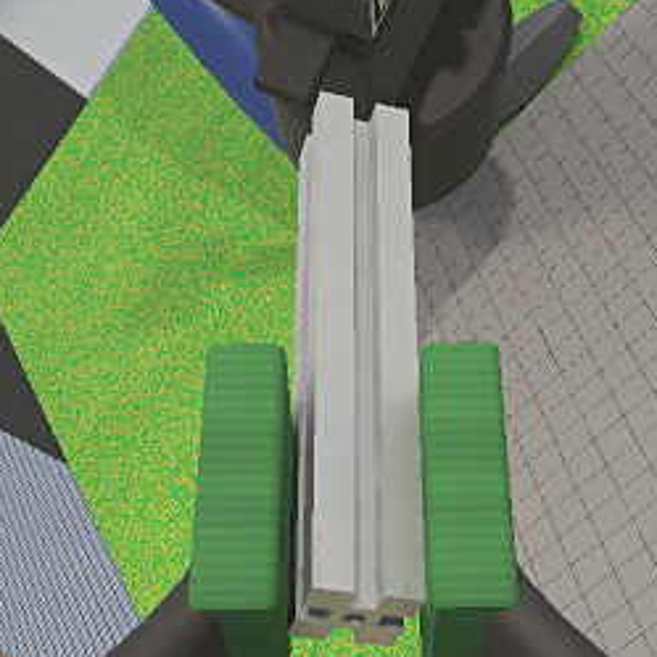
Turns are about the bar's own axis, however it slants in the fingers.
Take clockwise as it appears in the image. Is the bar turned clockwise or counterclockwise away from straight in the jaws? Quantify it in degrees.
clockwise, 16°
